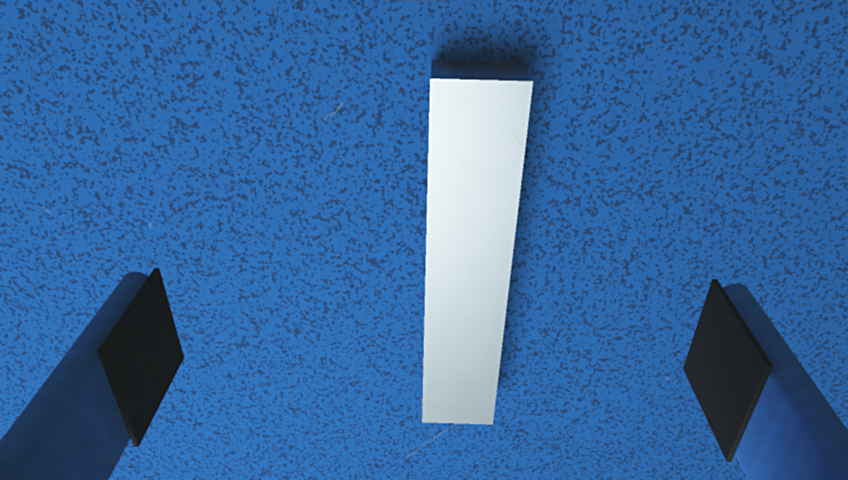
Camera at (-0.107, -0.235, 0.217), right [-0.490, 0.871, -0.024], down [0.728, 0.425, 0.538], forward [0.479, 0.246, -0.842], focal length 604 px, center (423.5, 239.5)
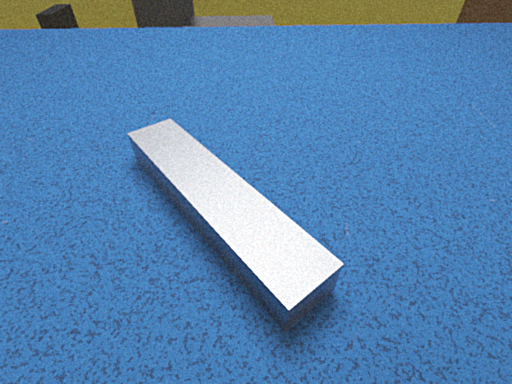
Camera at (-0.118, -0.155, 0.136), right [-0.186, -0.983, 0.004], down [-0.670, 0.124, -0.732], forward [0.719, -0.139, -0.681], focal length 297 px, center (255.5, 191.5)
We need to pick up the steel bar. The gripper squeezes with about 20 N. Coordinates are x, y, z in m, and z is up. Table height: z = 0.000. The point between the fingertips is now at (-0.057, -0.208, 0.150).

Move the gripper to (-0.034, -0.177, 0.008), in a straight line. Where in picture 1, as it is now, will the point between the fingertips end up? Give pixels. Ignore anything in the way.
(478, 146)

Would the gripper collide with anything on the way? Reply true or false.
false
